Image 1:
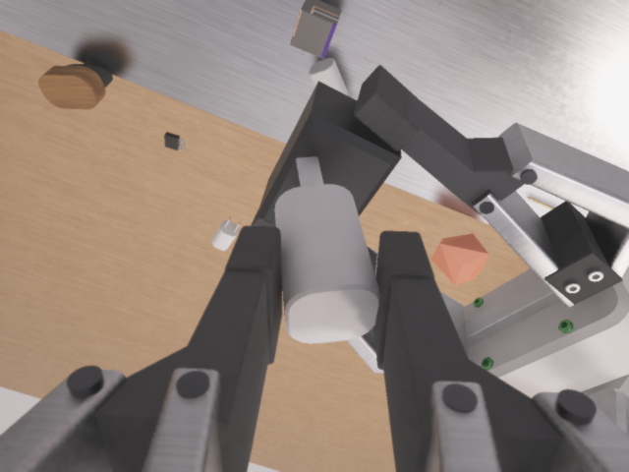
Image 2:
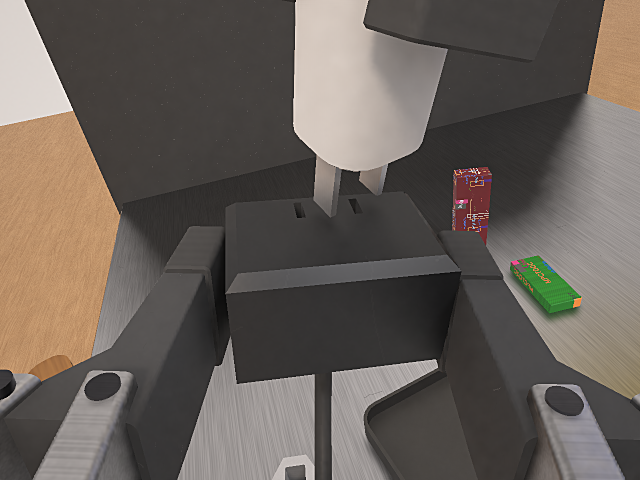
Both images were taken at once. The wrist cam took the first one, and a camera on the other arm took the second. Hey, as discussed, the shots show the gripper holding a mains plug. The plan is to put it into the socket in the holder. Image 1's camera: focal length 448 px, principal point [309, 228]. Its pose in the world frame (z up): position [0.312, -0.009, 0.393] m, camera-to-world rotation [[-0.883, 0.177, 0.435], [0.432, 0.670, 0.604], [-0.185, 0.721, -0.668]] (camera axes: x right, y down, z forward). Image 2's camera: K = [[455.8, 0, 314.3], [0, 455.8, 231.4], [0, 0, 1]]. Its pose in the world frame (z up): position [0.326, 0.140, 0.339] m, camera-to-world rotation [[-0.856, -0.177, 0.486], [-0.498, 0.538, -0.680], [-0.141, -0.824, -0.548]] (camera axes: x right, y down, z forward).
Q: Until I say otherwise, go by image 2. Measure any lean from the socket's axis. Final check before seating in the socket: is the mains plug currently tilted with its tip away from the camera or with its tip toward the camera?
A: It is tilted with its tip 14° away from the camera.

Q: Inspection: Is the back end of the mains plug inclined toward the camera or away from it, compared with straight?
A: The back end is inclined 14° toward the camera.

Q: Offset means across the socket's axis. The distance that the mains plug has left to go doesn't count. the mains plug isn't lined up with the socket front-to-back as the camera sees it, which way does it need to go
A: forward, toward the camera

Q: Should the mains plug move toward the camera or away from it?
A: toward

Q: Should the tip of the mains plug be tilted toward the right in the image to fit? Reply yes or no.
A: yes

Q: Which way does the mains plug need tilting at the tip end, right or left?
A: Right

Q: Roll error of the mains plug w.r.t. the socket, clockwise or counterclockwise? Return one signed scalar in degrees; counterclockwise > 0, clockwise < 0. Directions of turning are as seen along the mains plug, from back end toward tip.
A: 26

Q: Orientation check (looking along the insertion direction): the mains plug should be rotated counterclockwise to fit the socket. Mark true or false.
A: False

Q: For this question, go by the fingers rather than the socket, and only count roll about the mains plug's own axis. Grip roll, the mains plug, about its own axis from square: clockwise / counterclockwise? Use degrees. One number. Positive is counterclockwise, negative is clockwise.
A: 0
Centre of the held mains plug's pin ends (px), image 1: [306, 175]
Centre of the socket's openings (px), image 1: [302, 182]
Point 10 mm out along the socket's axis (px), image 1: [298, 201]
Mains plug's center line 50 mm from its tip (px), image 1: [332, 311]
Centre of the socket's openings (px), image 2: [327, 207]
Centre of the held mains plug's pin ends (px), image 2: [347, 198]
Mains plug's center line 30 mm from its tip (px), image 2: [366, 71]
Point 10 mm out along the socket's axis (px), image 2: [329, 166]
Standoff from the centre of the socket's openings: 2.0 mm
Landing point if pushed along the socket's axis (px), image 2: [347, 206]
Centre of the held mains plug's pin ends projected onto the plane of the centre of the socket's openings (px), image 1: [307, 171]

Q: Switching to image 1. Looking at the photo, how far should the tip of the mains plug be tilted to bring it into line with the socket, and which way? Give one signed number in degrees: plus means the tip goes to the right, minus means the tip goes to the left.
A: 14°

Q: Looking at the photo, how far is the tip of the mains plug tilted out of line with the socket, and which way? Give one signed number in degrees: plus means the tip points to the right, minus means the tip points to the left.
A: -14°
